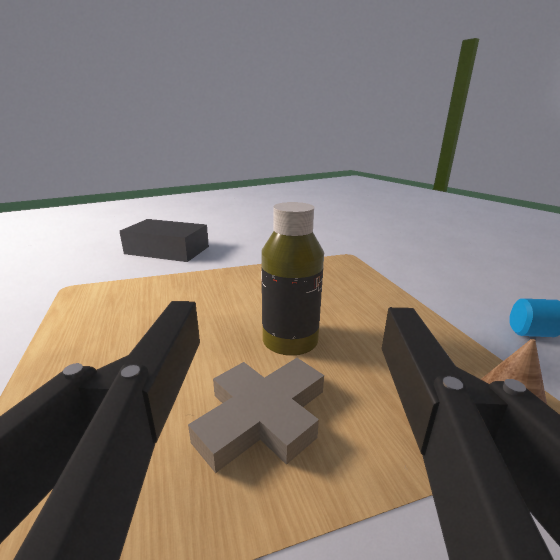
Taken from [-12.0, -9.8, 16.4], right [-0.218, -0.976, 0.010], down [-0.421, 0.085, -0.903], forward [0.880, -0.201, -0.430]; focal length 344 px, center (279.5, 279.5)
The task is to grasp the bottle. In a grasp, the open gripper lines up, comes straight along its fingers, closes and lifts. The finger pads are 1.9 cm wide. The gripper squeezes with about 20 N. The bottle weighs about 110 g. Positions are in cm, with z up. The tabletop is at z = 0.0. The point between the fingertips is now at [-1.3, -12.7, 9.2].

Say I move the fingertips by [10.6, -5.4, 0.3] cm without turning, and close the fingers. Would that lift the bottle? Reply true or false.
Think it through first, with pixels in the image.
Open fingertips: [277, 228] and [382, 230]
Their height above the table: 9.5 cm
Way in: a finger hits the bottle at [276, 243].
Answer: false
